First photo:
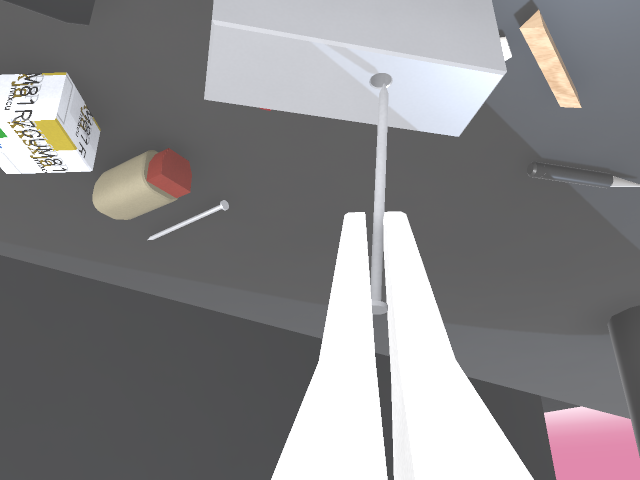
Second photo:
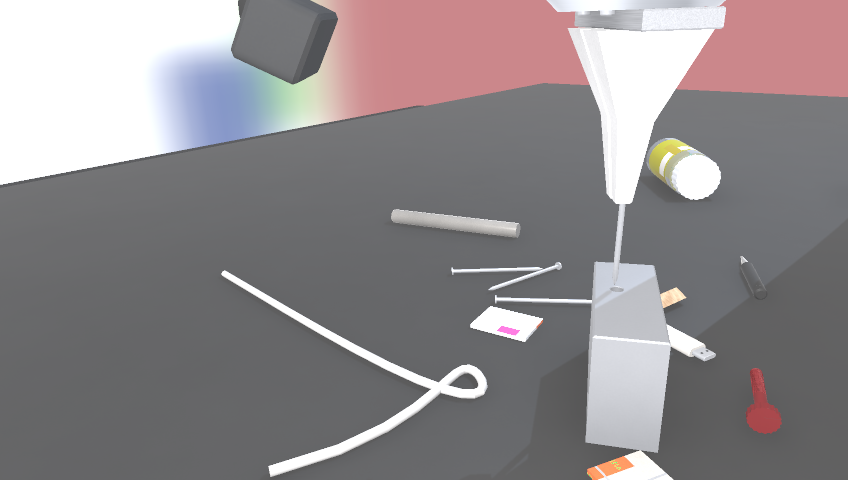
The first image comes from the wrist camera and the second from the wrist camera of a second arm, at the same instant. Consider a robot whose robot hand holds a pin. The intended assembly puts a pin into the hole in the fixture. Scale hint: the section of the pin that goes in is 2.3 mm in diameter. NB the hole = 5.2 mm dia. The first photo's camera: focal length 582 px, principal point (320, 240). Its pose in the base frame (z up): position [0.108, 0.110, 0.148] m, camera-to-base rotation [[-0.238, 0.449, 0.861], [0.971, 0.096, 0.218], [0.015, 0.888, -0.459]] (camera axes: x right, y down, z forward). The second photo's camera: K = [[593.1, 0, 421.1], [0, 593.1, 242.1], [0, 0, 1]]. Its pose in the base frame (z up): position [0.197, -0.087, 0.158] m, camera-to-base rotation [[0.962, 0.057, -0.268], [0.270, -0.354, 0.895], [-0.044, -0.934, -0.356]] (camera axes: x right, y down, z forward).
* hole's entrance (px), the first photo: (380, 81)
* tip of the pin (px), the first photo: (384, 83)
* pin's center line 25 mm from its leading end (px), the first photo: (380, 167)
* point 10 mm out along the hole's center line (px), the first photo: (383, 113)
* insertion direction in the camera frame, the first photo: [-0.02, -0.89, 0.46]
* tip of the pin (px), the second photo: (614, 284)
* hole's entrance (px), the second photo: (616, 289)
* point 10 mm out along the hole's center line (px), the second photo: (618, 267)
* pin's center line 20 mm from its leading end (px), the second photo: (618, 242)
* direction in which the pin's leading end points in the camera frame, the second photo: [0.06, 0.89, 0.44]
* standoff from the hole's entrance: 2 mm
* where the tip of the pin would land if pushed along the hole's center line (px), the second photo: (614, 288)
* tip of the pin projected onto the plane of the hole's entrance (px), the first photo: (383, 78)
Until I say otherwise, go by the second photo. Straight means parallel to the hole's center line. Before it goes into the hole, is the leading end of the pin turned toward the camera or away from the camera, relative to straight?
away
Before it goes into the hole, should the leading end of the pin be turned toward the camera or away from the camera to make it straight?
toward
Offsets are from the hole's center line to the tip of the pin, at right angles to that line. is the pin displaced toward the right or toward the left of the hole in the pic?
toward the left
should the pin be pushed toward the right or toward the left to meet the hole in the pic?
toward the right
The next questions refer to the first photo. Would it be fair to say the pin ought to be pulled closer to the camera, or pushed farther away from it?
pushed
